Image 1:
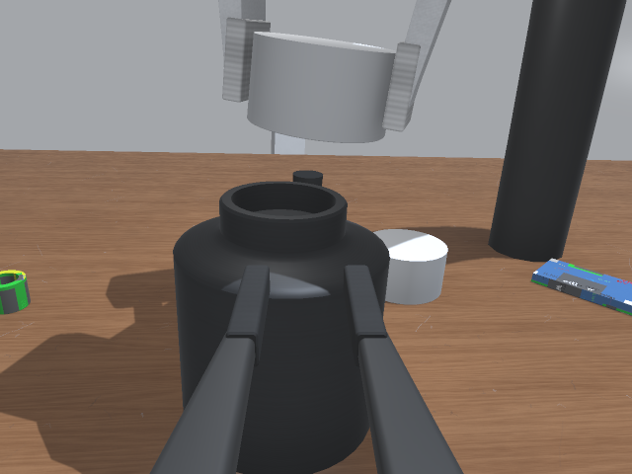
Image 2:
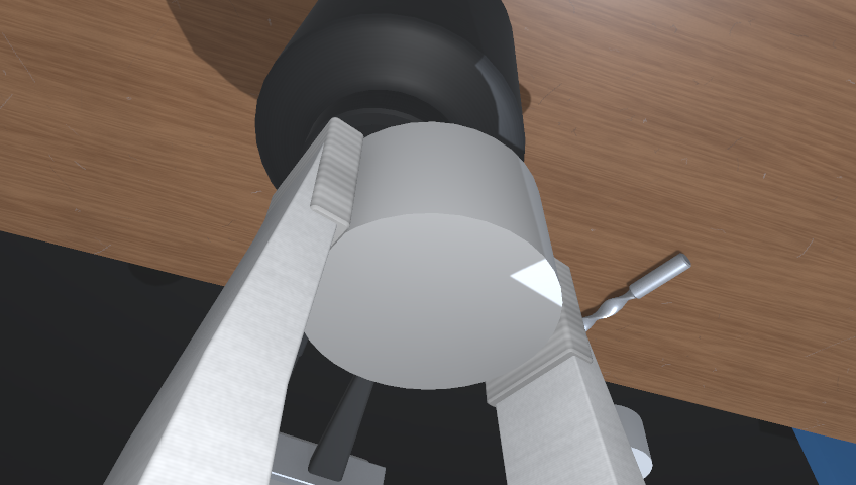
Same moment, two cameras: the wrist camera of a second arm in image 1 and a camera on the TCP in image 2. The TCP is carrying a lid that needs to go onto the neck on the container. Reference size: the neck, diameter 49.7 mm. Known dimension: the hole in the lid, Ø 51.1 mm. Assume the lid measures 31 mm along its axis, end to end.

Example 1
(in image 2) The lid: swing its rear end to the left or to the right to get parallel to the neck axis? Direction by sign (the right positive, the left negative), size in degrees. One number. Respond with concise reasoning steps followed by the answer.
Leading end at (429, 218)
30 mm back along its center line: (429, 311)
If it were straight, that would be at (418, 306)
The difference has a component of 11.3 px to the right
At about 4.81 px/mm, that's 11.3 / 4.81 = 2.3 mm
Its rear end leans asin(2.3 / 30) = 4° that way, so its leading end points to the left
Final answer: -4

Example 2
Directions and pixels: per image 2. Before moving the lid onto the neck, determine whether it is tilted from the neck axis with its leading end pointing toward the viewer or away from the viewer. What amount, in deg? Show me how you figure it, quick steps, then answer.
If it were straight, the lid would be seen about 37° from end-on
It's seen about 40° from end-on
Its rear end leans 40 - 37 = 3° away from the viewer, so its leading end points toward the viewer
Final answer: toward, 3 deg

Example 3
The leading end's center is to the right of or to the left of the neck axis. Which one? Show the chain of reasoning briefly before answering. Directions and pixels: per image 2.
Leading end at (429, 218), neck at (380, 187)
Gap along the axis ≈ 26.0 mm
Pushed straight on, it lands at (435, 163)
Its miss has a component of 49.7 px to the right
Scale that way ≈ 3.49 px/mm
Offset = 49.7 / 3.49 = 14.2 mm
Final answer: right

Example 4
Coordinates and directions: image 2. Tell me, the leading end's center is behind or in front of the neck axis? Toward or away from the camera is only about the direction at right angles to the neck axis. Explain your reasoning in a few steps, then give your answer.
Image 2: leading end at (429, 218), neck at (380, 187)
Image 1: leading end at (316, 125), neck at (283, 198)
Let g be the gap along the axis, d the offset away from image 2's camera, and s the offset to the right in image 2
s ≈ 14.2 mm
In image 2 it looks 4.5 mm out along the axis: 0.57 g + 0.82 d - 0.06 s = 4.5
In image 1 it looks 29.0 mm out along the axis: 0.95 g - 0.3 d + 0.05 s = 29.0
Solving: g = 26.1 mm, d = -11.6 mm
Final answer: in front

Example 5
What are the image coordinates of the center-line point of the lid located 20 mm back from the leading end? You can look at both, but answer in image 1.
(323, 72)

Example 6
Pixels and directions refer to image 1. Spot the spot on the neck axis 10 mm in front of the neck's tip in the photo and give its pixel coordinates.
(284, 173)

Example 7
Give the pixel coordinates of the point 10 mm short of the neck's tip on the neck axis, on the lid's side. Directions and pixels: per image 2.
(375, 207)

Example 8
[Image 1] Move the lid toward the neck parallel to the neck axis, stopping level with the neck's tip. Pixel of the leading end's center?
(312, 188)

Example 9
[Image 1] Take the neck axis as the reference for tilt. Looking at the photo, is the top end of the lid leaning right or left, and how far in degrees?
Right, 5°

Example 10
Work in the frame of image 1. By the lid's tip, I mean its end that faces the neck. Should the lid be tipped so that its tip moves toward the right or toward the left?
Its tip should move toward the right.

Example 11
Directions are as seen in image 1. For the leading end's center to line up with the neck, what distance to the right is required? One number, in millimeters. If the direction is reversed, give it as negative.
-11.5

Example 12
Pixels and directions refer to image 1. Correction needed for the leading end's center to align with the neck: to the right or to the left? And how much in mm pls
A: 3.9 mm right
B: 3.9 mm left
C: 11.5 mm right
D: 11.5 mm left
D
